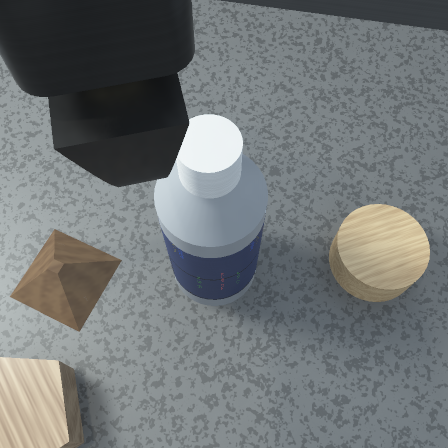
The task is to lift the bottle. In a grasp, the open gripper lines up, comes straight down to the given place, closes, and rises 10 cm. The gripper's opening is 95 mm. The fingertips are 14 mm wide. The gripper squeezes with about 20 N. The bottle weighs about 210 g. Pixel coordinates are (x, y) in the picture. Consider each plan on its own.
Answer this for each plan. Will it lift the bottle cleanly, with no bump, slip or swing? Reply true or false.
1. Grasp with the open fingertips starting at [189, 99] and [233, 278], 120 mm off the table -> true
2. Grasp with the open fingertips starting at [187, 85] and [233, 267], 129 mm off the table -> true
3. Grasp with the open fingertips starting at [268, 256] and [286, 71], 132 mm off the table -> false
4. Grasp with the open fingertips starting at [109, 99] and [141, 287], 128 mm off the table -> false
